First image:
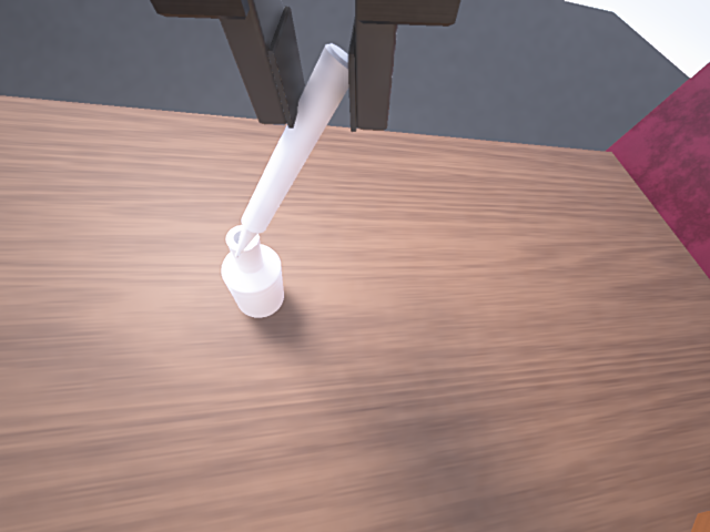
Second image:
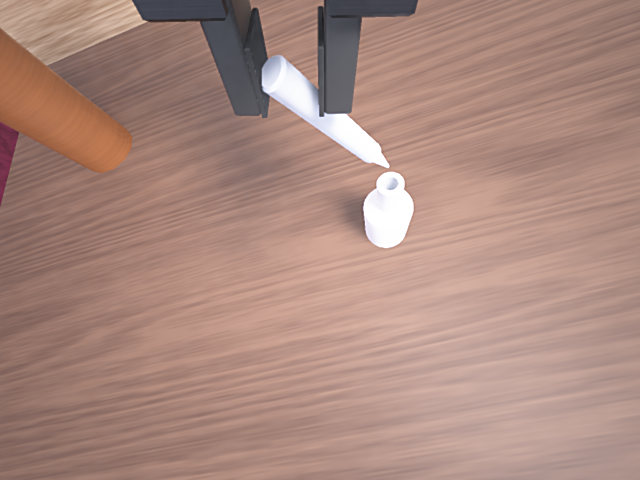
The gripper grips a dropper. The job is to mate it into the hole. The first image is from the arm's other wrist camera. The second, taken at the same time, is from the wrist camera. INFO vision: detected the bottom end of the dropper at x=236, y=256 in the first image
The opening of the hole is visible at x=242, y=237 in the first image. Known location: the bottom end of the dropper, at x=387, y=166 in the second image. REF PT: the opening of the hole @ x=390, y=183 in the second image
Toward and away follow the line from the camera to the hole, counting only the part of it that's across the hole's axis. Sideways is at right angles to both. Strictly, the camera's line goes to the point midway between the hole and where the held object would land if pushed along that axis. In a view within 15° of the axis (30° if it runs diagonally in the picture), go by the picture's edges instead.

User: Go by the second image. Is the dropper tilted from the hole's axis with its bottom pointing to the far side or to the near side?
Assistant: far side

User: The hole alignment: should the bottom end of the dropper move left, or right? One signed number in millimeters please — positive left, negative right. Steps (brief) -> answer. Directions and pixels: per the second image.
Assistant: Bottom at x=387, y=166, hole at x=390, y=183
Gap along the axis ≈ 0.5 mm
Pushed straight in, it lands at x=387, y=166
Its miss has a component of 4.3 px left
Scale that way ≈ 1.64 px/mm
Offset = 4.3 / 1.64 = 2.6 mm
Final answer: -2.6

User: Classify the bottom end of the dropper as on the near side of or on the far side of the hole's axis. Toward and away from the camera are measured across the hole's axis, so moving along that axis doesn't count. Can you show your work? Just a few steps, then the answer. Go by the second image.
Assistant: The second image: bottom at x=387, y=166, hole at x=390, y=183
The first image: bottom at x=236, y=256, hole at x=242, y=237
Let g be the gap along the axis, d the offset away from the second image's camera, and s the offset to the right in the second image
s ≈ -2.6 mm
In the second image it looks 10.6 mm out along the axis: 0.5 g + 0.87 d + 0.01 s = 10.6
In the first image it looks -8.6 mm out along the axis: 0.57 g - 0.63 d + 0.52 s = -8.6
Solving: g = 0.5 mm, d = 11.9 mm
Final answer: far side

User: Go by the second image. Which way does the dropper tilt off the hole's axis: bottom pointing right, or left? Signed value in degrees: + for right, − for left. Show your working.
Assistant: Bottom at x=387, y=166
50 mm back along its center line: x=351, y=136
If it were straight, that would be at x=393, y=102
The difference has a component of 38.8 px left
At about 2.21 px/mm, that's 38.8 / 2.21 = 17.6 mm
Its top leans asin(17.6 / 50) = 21° that way, so its bottom points right
Final answer: +21
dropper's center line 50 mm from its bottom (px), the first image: x=273, y=186
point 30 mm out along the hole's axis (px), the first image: x=231, y=199
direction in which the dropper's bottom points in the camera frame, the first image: [-0.57, 0.54, 0.62]
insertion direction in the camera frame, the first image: [-0.18, 0.47, 0.87]
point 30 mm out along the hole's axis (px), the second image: x=393, y=153
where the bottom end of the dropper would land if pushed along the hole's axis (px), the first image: x=236, y=257

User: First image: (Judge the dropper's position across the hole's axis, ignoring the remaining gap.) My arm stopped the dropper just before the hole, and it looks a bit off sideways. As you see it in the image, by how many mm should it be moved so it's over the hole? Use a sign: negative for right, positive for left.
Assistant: -5.9 mm
